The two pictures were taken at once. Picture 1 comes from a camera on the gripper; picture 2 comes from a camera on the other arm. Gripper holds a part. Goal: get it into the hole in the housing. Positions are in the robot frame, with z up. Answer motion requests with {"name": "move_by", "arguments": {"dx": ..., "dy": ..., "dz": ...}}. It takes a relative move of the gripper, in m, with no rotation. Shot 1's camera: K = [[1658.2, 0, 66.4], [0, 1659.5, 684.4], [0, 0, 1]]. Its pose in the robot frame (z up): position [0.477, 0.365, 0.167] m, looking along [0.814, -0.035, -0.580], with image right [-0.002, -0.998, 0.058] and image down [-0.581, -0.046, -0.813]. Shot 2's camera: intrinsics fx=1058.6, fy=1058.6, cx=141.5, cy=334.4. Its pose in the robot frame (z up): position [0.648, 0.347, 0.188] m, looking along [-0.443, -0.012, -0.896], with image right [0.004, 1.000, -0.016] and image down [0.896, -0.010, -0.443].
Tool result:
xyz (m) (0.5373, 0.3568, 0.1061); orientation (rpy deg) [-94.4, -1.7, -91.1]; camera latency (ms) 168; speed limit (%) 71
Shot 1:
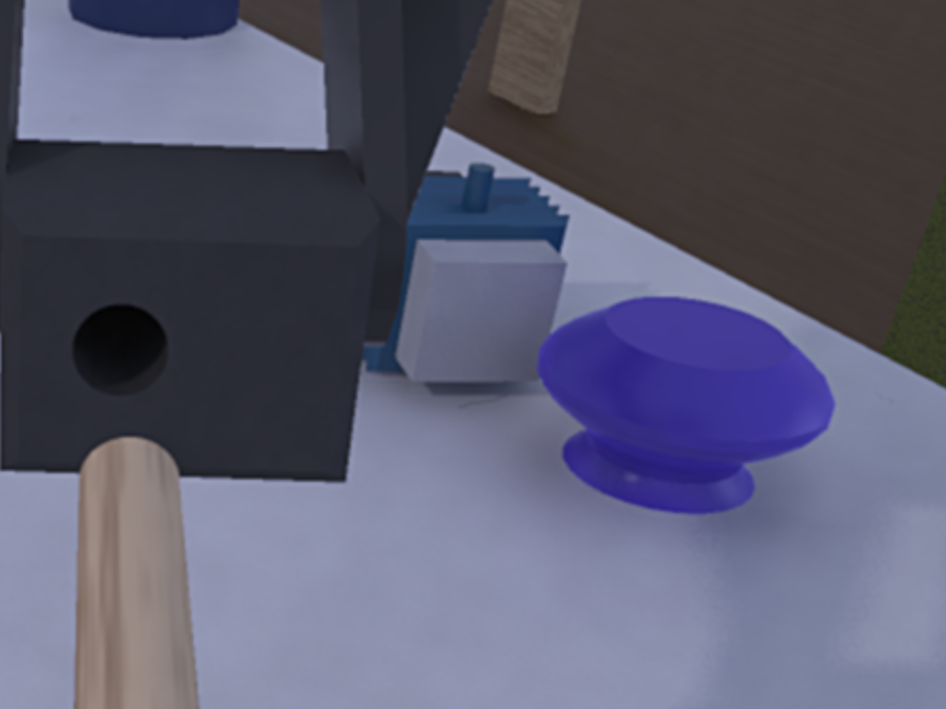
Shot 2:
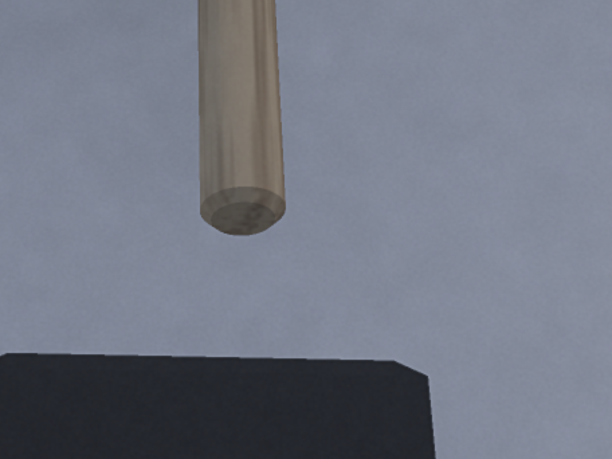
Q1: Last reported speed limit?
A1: 71%

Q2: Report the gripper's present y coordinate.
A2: 0.3568
